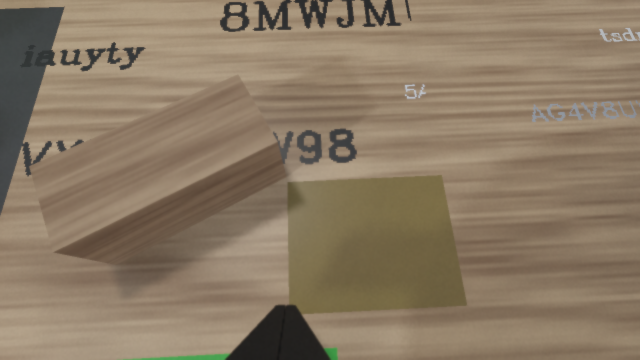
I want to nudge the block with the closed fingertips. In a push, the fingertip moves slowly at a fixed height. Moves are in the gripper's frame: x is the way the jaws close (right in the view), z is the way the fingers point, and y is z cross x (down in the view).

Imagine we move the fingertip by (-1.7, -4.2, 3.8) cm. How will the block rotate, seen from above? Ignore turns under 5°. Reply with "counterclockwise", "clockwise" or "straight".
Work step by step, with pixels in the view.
The push goes from (286, 310) to (245, 142).
In the view, it goes mostly up.
The center of mass is at (175, 172).
The push's line passes right of the center of mass.
Pushing up, right of the center of mass, turns it counterclockwise.
Answer: counterclockwise
